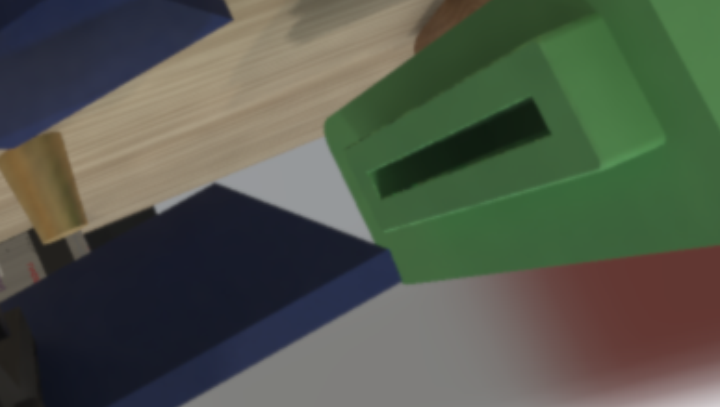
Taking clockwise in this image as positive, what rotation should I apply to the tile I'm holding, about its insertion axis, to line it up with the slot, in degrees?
-21.1°
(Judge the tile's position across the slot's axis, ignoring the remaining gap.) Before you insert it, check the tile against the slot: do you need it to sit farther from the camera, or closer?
Farther
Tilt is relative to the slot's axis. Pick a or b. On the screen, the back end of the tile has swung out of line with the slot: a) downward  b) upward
a
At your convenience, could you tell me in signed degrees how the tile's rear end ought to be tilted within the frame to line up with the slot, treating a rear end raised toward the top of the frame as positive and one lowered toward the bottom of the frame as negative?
+5.9°
